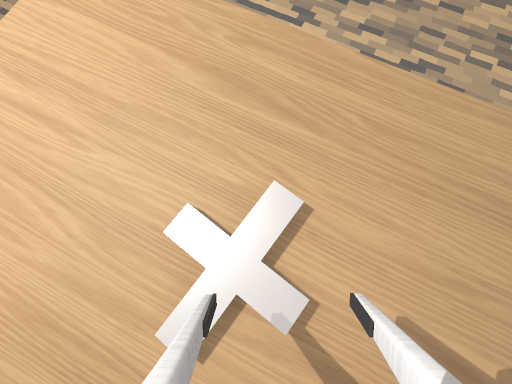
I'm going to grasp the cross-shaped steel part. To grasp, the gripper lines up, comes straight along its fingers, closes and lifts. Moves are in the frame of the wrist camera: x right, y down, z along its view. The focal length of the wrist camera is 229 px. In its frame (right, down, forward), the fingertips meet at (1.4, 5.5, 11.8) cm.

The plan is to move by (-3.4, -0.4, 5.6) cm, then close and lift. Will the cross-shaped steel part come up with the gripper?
Yes

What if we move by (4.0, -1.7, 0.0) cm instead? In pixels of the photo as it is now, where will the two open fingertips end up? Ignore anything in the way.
(294, 265) and (427, 264)

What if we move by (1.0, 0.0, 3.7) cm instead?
(240, 274) and (342, 273)

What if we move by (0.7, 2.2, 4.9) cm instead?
(237, 298) and (331, 298)

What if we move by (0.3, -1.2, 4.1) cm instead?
(231, 254) and (329, 253)
